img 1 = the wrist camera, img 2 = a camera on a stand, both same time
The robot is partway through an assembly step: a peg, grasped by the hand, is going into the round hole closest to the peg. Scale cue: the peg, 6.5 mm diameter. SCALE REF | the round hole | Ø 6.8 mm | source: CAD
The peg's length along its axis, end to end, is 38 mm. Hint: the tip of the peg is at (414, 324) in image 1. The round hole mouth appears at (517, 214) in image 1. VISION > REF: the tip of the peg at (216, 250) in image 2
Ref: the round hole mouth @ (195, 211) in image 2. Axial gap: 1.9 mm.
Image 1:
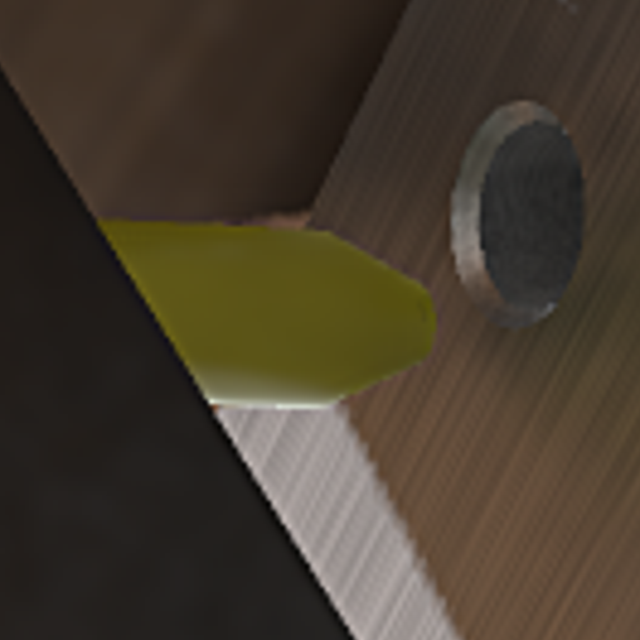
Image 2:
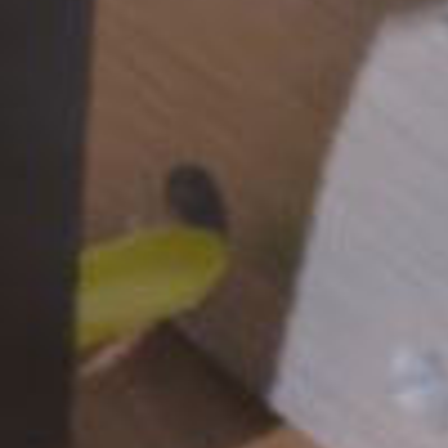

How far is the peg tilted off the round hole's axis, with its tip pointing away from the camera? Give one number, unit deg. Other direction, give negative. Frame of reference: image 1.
-3.3
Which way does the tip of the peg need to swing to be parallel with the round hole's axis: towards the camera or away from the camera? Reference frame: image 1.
Away
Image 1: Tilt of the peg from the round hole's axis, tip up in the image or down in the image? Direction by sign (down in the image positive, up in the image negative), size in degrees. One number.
-0.5
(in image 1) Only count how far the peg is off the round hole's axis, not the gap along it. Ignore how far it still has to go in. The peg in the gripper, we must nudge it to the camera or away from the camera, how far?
To the camera, 3.3 mm.
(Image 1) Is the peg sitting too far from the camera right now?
Yes
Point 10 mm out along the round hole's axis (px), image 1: (270, 199)
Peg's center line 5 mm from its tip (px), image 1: (288, 318)
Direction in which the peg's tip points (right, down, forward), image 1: [0.96, 0.06, 0.26]
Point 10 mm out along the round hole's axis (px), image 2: (88, 241)
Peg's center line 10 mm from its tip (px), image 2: (110, 289)
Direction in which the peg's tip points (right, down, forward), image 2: [0.82, -0.34, 0.47]
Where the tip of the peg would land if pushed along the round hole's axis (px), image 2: (236, 245)
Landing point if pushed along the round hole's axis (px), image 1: (458, 326)
